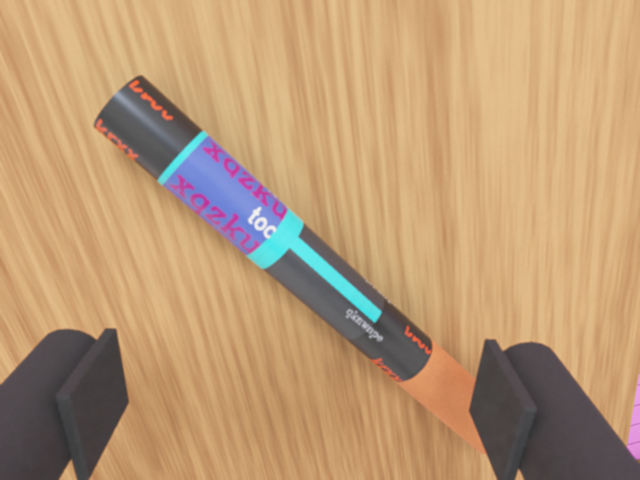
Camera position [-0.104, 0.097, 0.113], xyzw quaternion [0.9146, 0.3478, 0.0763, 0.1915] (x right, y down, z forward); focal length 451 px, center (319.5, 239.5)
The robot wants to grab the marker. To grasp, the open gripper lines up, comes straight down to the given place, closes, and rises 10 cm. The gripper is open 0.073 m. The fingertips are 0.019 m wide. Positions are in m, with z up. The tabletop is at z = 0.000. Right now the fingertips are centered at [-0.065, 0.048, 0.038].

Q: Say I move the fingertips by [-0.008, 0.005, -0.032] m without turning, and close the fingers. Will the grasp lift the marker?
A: Yes.

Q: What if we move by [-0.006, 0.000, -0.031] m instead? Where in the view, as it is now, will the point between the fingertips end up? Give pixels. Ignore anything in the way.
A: [286, 281]

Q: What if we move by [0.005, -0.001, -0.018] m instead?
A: [316, 333]
